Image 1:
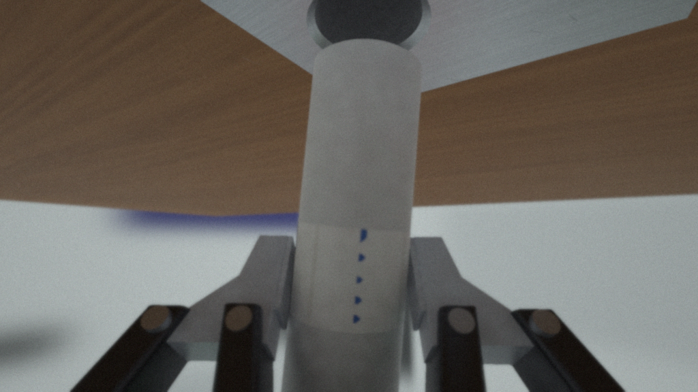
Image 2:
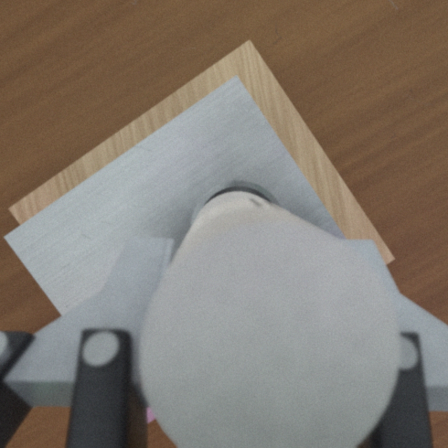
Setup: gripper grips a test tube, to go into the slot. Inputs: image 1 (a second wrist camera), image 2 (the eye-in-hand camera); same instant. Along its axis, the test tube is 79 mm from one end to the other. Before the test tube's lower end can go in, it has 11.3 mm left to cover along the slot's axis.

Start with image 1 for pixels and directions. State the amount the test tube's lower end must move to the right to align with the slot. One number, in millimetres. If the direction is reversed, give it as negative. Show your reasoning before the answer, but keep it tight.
Tip at (367, 67), slot at (367, 26)
Gap along the axis ≈ 11.3 mm
Pushed straight in, it lands at (368, 26)
Its miss has a component of 0.0 px to the right
Scale that way ≈ 3.93 px/mm
Offset = 0.0 / 3.93 = 0.0 mm
So: 0.0

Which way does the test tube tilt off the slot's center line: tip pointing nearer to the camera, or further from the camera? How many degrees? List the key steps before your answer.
If it were straight, the test tube would be seen about 59° from end-on
It's seen about 62° from end-on
Its back end leans 62 - 59 = 3° further from the camera, so its tip points nearer to the camera
So: 3° nearer

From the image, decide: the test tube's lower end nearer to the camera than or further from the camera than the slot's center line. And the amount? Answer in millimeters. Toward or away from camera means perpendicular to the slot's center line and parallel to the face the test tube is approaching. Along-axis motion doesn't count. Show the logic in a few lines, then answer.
Tip at (367, 67), slot at (367, 26)
Gap along the axis ≈ 11.3 mm
Pushed straight in, it lands at (368, 26)
Its miss has a component of 0.3 px nearer to the camera
Scale that way ≈ 2.72 px/mm
Offset = 0.3 / 2.72 = 0.1 mm
So: 0.1 mm nearer
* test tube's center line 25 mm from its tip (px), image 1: (359, 166)
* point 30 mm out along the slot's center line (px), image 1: (367, 139)
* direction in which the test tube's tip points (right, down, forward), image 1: [0.09, -0.99, 0.07]
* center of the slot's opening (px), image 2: (238, 228)
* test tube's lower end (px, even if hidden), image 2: (237, 236)
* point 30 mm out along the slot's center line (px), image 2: (234, 251)
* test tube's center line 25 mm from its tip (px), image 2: (242, 251)
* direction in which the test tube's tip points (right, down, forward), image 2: [-0.07, -0.02, 1.00]
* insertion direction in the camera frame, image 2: [0.01, -0.09, 1.00]
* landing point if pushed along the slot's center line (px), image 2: (238, 228)
